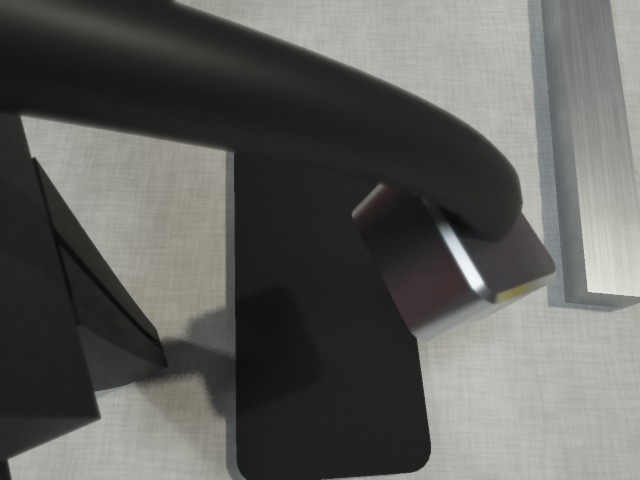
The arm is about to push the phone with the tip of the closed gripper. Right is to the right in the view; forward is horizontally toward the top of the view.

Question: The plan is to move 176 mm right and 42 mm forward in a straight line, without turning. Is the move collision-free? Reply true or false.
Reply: false
